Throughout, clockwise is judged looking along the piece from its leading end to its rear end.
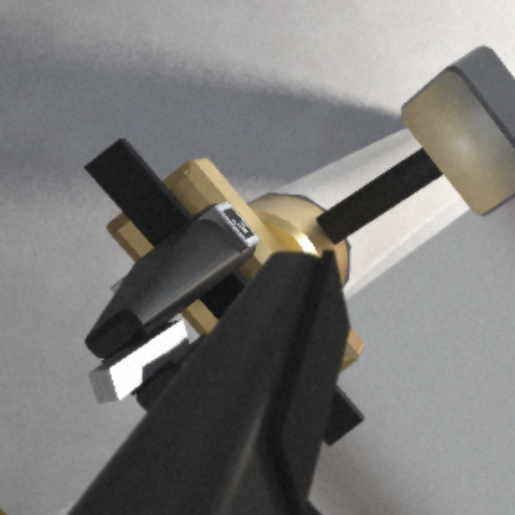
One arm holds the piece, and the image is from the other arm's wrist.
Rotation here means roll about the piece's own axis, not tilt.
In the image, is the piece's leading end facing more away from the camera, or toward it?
toward
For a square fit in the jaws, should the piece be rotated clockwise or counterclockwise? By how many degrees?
counterclockwise, 26.5°
